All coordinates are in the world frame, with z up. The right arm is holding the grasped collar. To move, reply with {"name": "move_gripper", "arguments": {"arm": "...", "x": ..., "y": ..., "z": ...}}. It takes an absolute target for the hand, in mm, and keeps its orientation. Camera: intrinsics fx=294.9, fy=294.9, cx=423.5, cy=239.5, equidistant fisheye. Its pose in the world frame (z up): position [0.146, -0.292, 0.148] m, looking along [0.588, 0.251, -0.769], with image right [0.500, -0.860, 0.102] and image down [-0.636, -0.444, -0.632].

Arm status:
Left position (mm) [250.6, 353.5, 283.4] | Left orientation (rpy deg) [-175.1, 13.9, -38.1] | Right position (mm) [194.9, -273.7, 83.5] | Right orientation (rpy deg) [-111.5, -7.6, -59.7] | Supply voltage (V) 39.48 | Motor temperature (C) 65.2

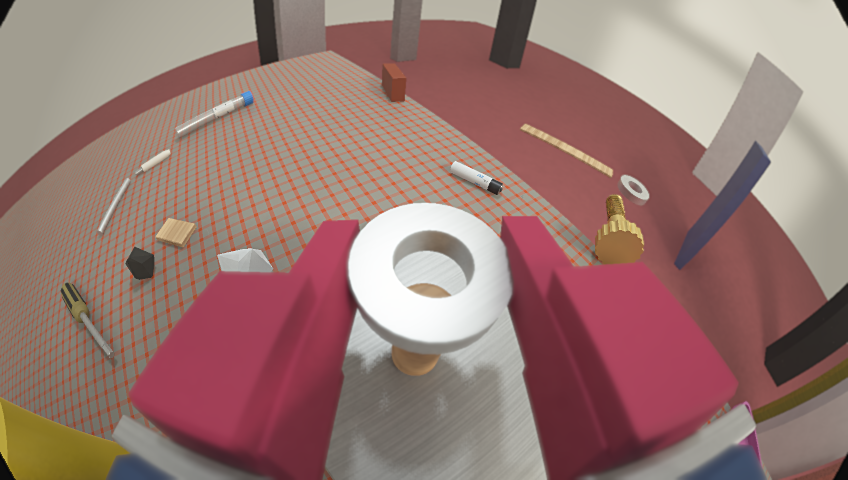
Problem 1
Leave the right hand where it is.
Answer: {"name": "move_gripper", "arguments": {"arm": "right", "x": 194.9, "y": -273.7, "z": 83.5}}
